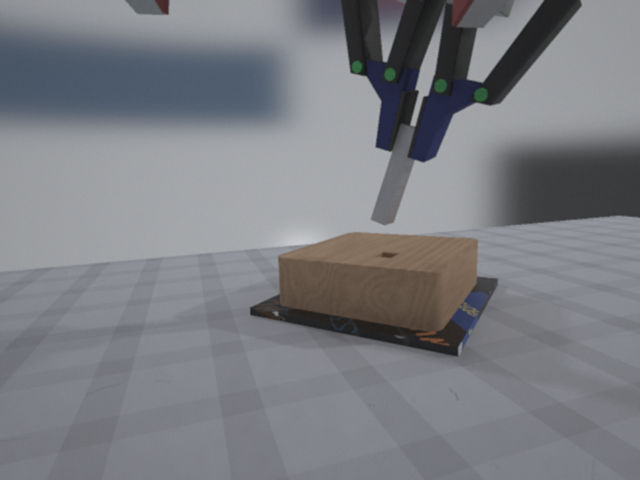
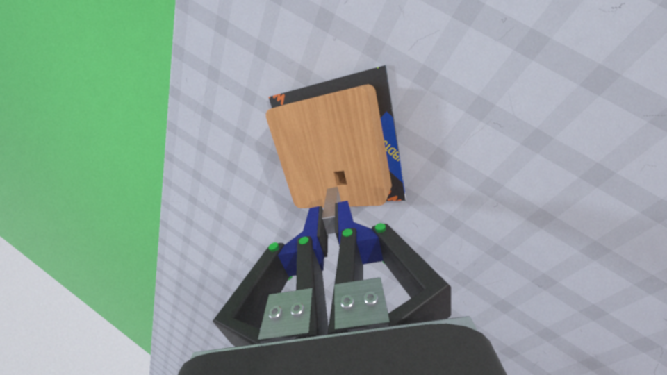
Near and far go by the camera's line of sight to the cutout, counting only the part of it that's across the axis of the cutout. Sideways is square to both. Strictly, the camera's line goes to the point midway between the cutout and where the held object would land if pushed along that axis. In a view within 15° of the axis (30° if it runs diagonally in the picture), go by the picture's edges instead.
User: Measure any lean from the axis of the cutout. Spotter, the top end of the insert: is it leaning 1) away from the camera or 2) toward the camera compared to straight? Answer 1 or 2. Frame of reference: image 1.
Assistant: 2

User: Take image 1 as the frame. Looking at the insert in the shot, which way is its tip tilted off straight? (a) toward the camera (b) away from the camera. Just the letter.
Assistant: b

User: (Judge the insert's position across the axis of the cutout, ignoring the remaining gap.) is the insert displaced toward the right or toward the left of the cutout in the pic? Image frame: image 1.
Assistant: toward the left

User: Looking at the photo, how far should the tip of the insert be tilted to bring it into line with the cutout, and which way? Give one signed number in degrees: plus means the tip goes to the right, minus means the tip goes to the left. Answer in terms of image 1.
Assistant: 18°

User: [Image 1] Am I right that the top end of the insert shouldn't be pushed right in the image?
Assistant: Yes

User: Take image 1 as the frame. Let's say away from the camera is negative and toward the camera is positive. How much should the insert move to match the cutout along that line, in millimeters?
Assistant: -4.5 mm
